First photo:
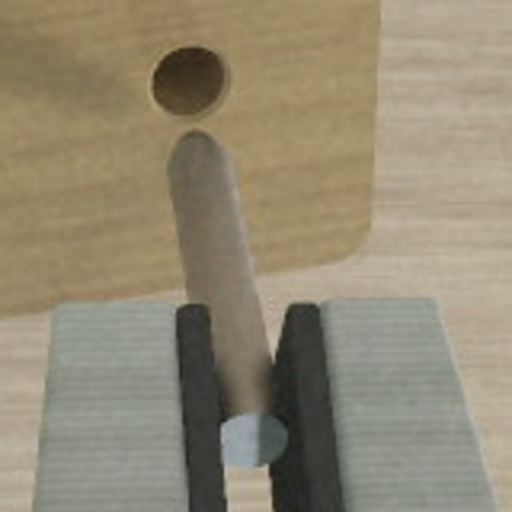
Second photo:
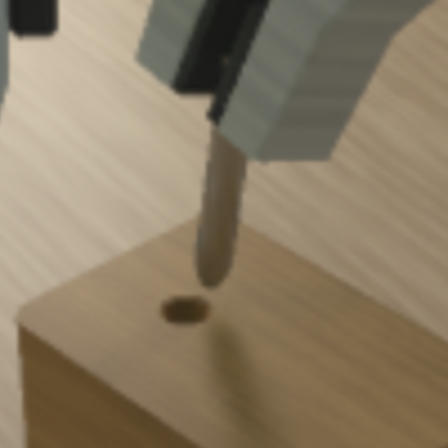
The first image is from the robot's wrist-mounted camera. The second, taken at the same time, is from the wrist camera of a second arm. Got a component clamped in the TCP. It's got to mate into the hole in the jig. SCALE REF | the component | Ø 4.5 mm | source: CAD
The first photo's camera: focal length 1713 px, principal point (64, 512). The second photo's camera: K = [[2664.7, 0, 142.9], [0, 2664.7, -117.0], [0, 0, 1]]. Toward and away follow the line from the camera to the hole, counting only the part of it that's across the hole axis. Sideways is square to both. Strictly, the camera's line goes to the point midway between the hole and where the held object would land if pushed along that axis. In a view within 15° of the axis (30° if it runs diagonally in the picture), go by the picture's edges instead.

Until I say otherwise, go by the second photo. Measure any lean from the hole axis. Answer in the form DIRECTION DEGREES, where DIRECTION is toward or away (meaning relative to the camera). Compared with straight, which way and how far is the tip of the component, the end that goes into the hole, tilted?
away 2

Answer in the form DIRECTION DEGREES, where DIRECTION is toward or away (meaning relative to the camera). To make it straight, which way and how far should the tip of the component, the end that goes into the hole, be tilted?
toward 2

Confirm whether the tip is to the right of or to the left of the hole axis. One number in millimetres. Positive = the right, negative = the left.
3.0

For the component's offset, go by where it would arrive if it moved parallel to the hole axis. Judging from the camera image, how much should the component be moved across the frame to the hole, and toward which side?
3.0 mm toward the left

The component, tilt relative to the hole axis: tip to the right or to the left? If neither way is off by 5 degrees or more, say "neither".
Left

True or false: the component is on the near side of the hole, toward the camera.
False

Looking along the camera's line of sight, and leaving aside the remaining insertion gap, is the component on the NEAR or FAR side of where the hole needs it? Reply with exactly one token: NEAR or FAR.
FAR
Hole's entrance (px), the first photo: (189, 84)
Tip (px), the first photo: (194, 145)
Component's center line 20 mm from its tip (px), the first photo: (227, 321)
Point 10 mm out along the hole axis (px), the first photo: (222, 151)
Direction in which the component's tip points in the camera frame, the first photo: [-0.05, -0.71, 0.70]
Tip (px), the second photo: (210, 281)
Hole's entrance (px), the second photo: (185, 309)
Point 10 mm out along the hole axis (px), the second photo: (183, 236)
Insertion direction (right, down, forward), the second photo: [0.04, 0.90, 0.43]
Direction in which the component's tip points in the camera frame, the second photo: [-0.10, 0.88, 0.46]
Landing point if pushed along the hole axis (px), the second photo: (210, 298)
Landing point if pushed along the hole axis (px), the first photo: (187, 130)

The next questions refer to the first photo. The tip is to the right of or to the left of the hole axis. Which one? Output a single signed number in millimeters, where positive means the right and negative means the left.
-1.6

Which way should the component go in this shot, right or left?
It should go right.
